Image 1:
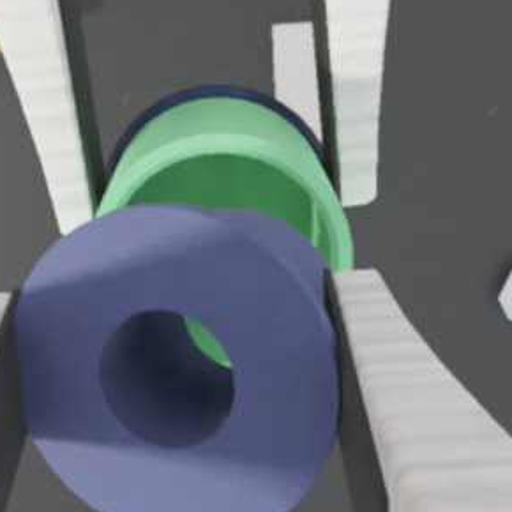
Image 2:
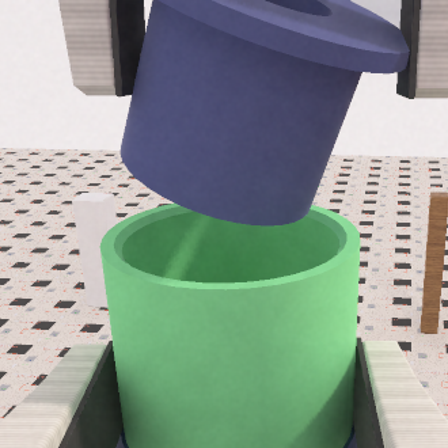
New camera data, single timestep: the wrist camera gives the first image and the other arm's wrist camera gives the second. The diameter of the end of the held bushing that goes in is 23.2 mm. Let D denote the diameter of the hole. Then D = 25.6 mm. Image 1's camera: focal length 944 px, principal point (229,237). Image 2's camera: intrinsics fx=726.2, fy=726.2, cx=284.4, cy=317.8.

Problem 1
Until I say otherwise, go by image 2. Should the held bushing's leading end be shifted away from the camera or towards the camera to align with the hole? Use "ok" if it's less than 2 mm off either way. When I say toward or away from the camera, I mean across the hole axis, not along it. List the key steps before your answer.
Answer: Image 2: leading end at (218,174), hole at (231,235)
Image 1: leading end at (238,312), hole at (220,263)
Let g be the gap along the axis, d the offset away from image 2's camera, and s the offset to the right in image 2
s ≈ -1.2 mm
In image 2 it looks 7.3 mm out along the axis: 0.94 g + 0.35 d = 7.3
In image 1 it looks 5.3 mm out along the axis: 0.32 g + 0.93 d + 0.17 s = 5.3
Solving: g = 6.4 mm, d = 3.7 mm
Answer: Towards

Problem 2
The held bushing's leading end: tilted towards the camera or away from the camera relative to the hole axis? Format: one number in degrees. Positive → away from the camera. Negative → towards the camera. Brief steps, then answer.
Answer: If it were straight, the held bushing would be seen about 74° from end-on
It's seen about 67° from end-on
Its rear end leans 74 - 67 = 7° towards the camera, so its leading end points away from the camera
Answer: 7

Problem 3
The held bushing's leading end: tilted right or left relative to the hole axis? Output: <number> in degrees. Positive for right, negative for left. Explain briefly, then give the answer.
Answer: Leading end at (218,174)
10 mm back along its center line: (242,93)
If it were straight, that would be at (214,86)
The difference has a component of 28.0 px right
At about 8.96 px/mm, that's 28.0 / 8.96 = 3.1 mm
Its rear end leans asin(3.1 / 10) = 18° that way, so its leading end points left
Answer: -18
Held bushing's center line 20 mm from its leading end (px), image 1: (169,376)
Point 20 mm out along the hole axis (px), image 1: (222,331)
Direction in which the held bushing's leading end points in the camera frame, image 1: [0.32, -0.21, 0.92]
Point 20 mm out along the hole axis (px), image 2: (223,57)
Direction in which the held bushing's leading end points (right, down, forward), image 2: [-0.32, 0.79, 0.52]
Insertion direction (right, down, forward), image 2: [0.01, 0.89, 0.45]
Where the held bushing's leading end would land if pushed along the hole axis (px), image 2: (221,225)
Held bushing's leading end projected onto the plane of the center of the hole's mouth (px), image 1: (237,291)

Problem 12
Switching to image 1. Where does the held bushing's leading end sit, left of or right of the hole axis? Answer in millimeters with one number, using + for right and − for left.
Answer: 1.7

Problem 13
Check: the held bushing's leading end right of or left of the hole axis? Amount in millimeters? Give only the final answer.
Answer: Right, 1.7 mm
